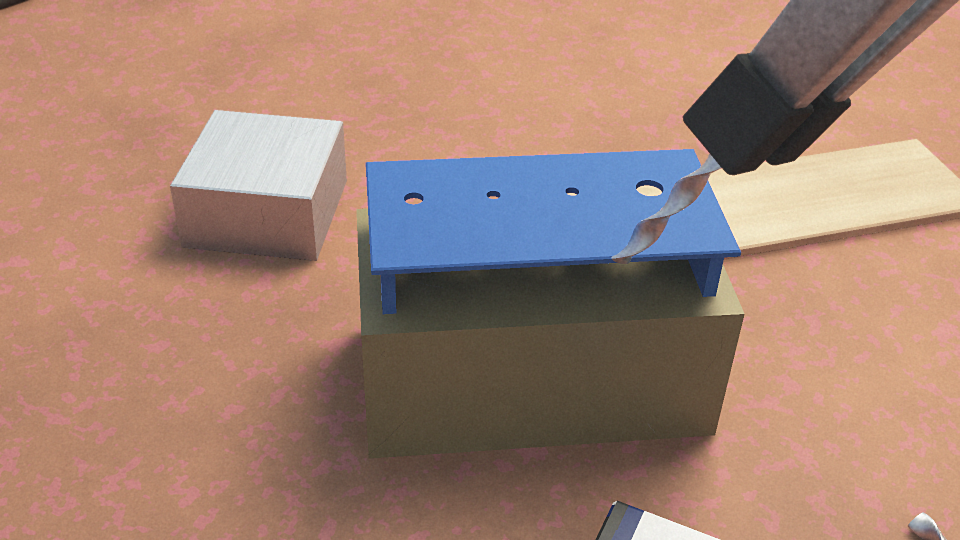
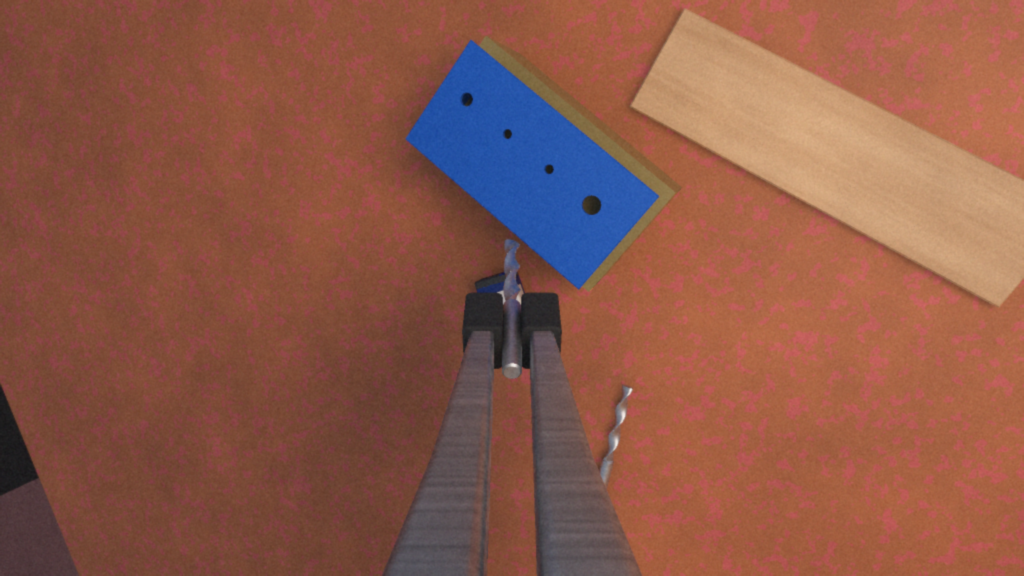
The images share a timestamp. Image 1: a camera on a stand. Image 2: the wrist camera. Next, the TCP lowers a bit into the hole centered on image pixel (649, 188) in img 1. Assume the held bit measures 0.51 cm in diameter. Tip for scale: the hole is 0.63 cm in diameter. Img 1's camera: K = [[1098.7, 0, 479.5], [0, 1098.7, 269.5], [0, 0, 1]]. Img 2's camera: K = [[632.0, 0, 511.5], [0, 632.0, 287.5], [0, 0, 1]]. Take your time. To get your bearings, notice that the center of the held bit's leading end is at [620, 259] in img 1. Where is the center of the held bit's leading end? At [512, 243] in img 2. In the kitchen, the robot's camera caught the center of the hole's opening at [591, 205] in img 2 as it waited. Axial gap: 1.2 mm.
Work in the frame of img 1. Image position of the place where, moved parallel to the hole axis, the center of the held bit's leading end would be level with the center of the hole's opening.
[620, 264]
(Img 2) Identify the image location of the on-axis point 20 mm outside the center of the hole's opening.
[578, 210]
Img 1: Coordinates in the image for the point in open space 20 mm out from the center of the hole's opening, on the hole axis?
[661, 112]
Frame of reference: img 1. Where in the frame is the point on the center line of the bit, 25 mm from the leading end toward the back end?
[695, 180]
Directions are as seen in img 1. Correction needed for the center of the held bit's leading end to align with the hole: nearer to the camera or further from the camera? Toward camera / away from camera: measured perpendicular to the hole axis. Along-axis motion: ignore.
Further
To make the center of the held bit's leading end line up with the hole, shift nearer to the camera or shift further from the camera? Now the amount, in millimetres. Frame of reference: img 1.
Further, 29 mm
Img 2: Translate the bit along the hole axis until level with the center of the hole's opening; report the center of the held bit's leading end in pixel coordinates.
[513, 242]
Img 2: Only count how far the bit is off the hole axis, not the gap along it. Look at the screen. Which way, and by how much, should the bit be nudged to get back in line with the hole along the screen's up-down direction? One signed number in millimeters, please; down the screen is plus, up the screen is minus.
-2 mm
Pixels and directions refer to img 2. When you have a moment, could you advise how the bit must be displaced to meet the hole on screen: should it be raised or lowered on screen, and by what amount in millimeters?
Raised, 2 mm
